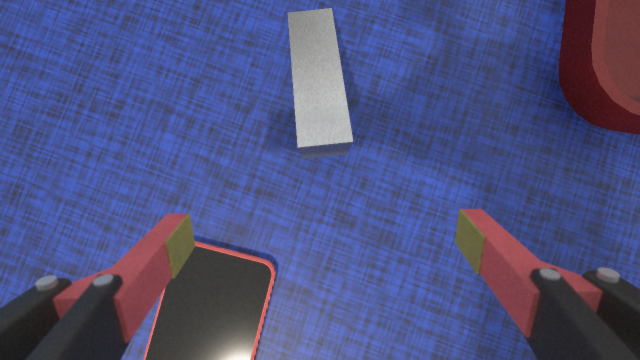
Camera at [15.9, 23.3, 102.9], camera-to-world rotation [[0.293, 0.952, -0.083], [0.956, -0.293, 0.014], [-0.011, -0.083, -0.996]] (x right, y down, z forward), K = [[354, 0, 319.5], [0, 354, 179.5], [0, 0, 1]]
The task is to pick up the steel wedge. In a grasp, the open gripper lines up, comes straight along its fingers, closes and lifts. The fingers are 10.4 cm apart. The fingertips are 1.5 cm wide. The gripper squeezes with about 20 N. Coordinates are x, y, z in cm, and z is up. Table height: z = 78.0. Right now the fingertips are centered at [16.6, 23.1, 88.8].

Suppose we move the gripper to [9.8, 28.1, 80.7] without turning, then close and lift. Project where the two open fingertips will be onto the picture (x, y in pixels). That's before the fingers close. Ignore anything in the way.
[286, 97] and [449, 94]

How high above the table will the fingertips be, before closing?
2.7 cm

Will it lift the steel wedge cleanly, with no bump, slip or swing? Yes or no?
Yes

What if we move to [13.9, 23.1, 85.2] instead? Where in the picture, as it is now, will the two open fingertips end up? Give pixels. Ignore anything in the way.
[205, 175] and [412, 171]

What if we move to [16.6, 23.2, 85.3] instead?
[221, 225] and [433, 221]

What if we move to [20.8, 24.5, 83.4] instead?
[275, 292] and [468, 289]

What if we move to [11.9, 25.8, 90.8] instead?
[210, 81] and [507, 76]
